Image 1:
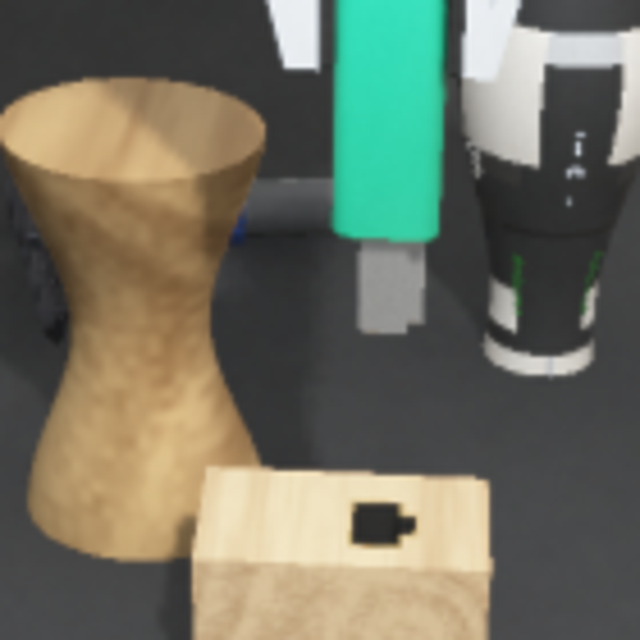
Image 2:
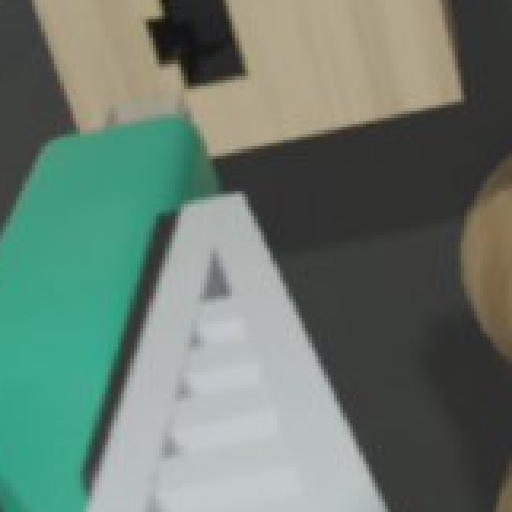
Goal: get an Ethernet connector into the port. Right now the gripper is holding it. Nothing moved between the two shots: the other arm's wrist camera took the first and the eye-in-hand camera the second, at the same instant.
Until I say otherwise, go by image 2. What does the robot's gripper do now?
It's lined up and straight, so guide it straight in.
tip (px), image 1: (383, 315)
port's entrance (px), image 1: (376, 524)
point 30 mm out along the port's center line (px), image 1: (382, 342)
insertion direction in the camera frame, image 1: [-0.07, 0.79, 0.61]
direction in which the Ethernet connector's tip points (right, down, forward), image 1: [-0.07, 0.79, 0.61]
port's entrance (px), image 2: (201, 31)
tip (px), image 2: (166, 153)
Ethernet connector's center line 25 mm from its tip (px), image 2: (129, 277)
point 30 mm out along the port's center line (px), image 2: (171, 135)
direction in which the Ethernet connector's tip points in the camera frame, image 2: [0.00, -0.48, 0.88]
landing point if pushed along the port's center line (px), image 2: (202, 32)
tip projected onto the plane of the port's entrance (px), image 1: (376, 524)
